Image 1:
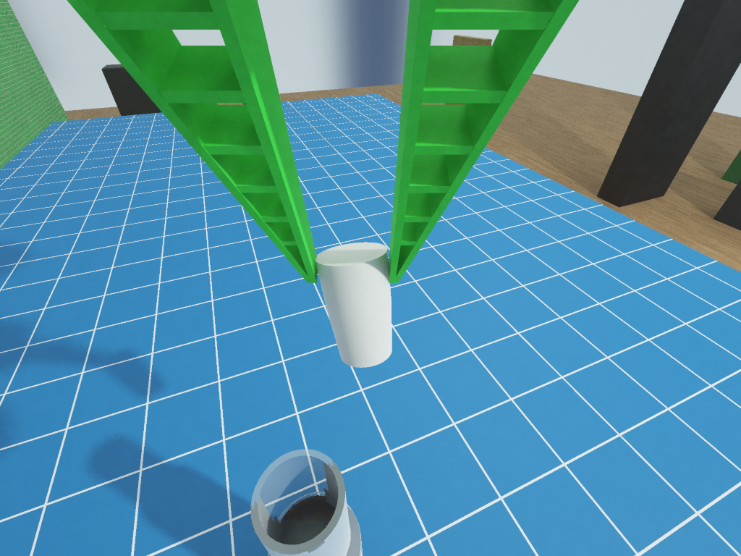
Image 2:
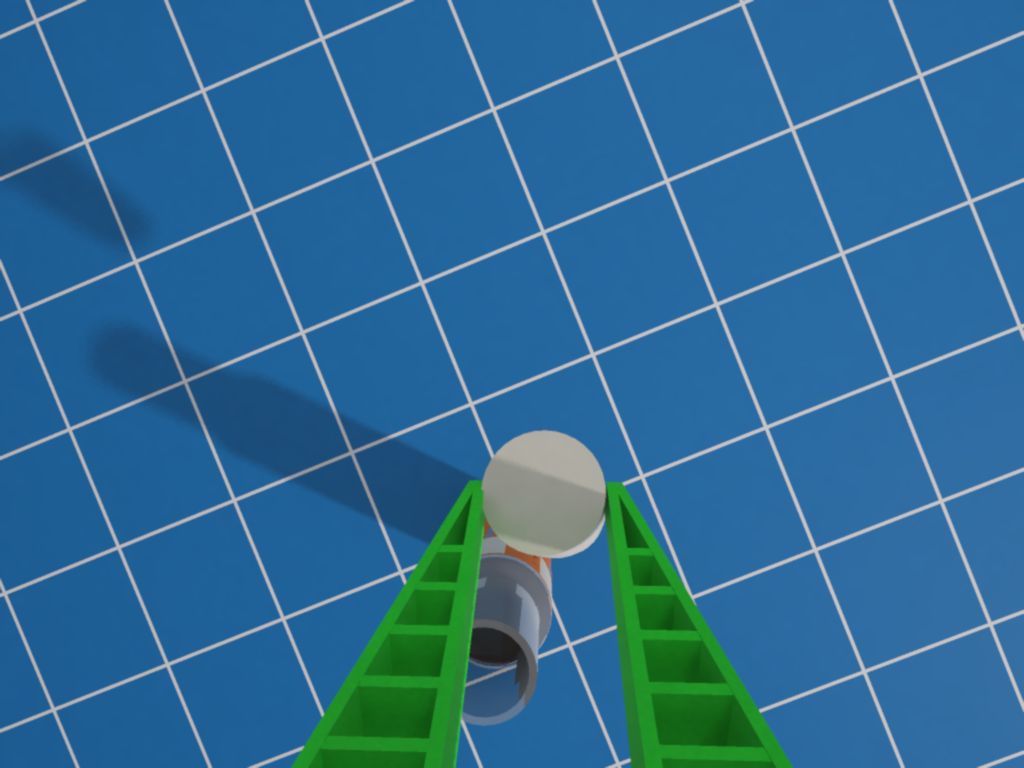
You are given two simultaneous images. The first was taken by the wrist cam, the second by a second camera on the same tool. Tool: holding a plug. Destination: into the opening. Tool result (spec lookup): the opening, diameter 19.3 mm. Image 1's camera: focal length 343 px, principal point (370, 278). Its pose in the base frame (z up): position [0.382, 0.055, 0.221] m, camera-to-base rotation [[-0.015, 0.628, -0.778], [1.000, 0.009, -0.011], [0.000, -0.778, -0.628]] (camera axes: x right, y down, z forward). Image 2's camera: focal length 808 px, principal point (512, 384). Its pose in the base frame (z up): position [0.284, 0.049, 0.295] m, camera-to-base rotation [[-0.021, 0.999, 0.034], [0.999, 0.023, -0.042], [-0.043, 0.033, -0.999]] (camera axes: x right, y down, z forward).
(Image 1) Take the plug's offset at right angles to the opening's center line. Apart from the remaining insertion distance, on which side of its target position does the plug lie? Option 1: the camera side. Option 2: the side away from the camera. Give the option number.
2

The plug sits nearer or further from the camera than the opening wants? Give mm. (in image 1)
Further, 32.3 mm.

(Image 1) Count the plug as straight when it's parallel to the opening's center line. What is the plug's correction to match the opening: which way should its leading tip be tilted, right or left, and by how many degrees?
Left, 4 degrees

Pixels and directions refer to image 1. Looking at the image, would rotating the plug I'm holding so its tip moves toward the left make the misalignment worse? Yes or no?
No

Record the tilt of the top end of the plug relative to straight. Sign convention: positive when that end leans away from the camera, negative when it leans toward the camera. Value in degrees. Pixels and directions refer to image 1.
18°

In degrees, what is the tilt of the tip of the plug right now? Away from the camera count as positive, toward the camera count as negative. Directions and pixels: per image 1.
-18°

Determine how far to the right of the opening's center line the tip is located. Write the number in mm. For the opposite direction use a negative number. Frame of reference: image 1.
+22.7

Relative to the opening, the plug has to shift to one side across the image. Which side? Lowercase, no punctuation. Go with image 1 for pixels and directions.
left

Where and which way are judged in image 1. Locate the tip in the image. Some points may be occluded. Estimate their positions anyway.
(366, 351)

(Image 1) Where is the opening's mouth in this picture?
(298, 496)

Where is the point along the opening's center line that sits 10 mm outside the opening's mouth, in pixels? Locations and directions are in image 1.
(292, 479)

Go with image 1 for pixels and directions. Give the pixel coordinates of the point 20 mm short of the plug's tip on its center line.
(357, 292)

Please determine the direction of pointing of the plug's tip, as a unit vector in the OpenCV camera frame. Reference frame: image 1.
[0.12, 0.92, 0.37]

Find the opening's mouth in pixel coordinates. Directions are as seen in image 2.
(483, 672)

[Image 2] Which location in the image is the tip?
(563, 514)

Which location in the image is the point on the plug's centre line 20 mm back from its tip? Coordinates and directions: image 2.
(551, 501)

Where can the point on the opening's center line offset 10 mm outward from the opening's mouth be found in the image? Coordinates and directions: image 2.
(479, 692)

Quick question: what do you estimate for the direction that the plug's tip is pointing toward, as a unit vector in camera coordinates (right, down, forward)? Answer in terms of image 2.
[0.16, 0.26, 0.95]

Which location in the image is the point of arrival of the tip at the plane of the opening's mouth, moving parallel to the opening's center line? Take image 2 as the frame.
(562, 504)

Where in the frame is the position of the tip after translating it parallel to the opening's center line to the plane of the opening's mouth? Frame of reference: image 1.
(366, 372)

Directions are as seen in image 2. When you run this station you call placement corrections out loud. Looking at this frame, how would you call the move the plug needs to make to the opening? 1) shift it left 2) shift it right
1

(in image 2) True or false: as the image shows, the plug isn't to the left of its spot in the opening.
True
